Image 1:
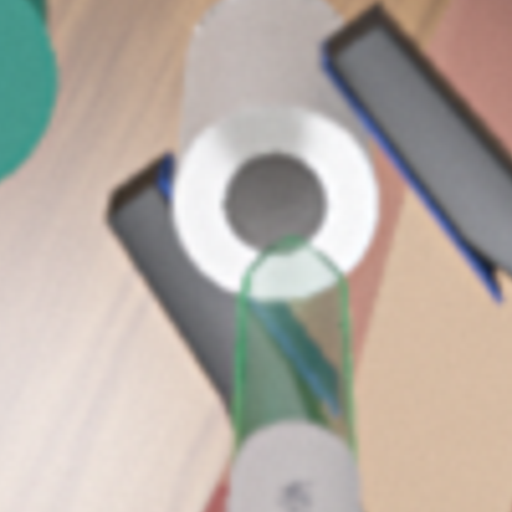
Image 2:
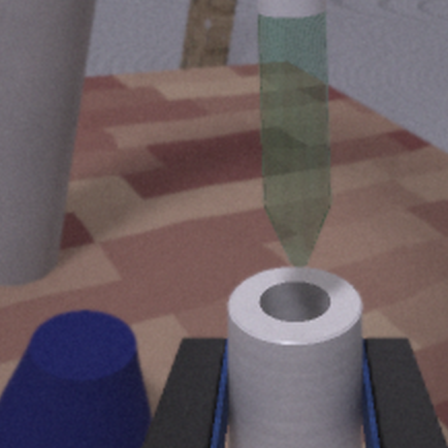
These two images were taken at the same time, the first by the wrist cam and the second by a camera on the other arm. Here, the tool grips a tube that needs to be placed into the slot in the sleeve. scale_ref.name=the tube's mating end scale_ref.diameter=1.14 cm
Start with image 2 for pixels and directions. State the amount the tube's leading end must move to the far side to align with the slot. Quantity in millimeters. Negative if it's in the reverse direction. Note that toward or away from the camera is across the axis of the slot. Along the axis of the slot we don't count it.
2.2
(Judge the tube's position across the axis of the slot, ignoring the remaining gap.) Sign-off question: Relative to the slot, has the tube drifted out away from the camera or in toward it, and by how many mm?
In toward the camera, 2.2 mm
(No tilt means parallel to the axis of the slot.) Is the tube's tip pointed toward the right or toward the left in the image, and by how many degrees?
Toward the right, 1.6°
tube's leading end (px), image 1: (293, 247)
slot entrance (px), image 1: (275, 204)
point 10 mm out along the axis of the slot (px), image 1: (276, 244)
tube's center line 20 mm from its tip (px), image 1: (294, 343)
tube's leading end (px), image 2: (299, 262)
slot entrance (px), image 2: (295, 300)
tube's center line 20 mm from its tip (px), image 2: (295, 146)
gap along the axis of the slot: 7.9 mm
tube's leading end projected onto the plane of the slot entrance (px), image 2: (299, 308)
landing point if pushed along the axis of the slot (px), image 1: (291, 215)
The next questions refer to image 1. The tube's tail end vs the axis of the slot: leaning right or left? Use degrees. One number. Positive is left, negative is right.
1.0
